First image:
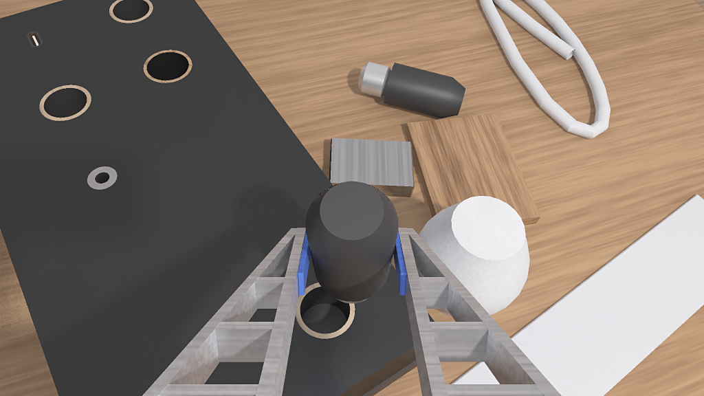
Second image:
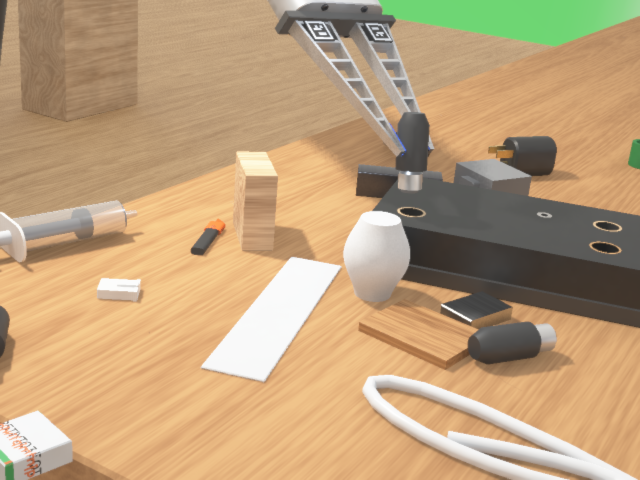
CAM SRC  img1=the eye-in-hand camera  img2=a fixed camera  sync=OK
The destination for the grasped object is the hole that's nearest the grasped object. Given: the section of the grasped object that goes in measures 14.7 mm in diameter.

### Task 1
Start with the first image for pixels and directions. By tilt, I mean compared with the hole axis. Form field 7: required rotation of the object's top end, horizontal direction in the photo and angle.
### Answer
Right, 3°
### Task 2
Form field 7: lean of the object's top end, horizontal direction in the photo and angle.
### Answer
Left, 3°
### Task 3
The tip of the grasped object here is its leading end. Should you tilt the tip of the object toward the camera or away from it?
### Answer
toward
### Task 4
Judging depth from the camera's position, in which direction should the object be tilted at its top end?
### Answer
Away from the camera's position
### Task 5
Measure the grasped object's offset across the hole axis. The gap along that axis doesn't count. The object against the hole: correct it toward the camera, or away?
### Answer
toward the camera
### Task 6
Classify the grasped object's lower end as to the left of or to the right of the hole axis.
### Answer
right
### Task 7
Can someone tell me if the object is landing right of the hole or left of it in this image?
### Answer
It's landing right of it.
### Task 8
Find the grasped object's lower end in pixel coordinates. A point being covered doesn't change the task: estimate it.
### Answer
[351, 279]
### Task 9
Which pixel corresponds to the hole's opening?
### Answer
[325, 309]
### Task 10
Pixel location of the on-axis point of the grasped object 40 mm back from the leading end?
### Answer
[351, 226]
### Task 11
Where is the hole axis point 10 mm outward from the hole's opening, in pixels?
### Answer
[326, 296]
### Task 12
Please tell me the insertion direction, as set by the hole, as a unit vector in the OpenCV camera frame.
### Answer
[-0.07, 0.55, 0.83]
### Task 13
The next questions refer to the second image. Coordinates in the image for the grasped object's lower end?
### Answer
[409, 191]
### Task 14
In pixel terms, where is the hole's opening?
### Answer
[411, 212]
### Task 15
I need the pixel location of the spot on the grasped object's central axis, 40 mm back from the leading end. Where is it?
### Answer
[413, 127]
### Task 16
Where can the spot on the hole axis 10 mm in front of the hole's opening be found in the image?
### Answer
[413, 197]
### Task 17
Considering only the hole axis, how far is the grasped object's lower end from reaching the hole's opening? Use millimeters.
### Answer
15.6 mm
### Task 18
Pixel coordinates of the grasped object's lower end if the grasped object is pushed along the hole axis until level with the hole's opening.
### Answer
[406, 215]
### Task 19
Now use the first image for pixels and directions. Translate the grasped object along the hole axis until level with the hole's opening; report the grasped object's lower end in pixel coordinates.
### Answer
[348, 301]
